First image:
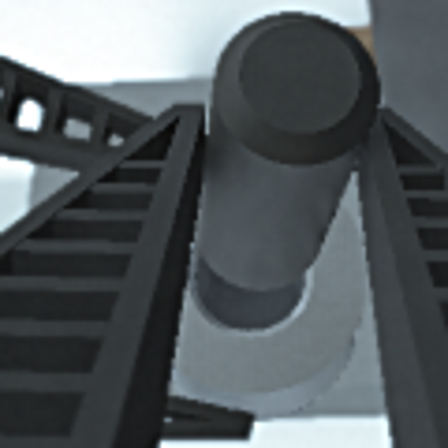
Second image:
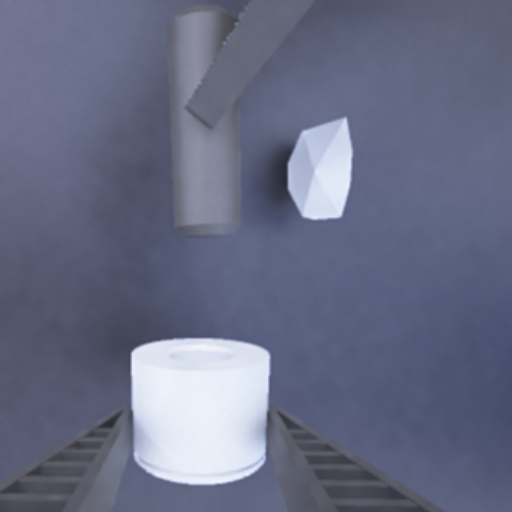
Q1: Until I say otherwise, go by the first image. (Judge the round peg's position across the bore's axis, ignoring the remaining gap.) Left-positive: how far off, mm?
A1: -1.2 mm

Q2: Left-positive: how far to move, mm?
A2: 1.2 mm

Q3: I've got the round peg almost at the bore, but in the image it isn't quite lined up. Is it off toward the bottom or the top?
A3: bottom

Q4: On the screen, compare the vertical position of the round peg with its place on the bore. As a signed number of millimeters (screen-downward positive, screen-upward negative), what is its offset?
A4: +1.7 mm

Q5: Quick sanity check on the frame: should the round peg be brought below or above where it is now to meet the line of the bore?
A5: Above

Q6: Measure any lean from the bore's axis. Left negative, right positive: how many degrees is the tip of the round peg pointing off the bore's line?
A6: -5°

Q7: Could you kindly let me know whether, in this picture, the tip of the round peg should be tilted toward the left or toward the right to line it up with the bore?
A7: The tip should be tilted toward the right.

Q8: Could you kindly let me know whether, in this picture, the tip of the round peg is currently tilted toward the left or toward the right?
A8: The tip is tilted toward the left.

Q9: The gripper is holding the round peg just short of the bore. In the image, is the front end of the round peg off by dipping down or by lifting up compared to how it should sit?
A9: down

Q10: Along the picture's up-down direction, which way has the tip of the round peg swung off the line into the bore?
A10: Downward

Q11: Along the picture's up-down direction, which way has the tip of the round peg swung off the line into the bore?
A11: Downward
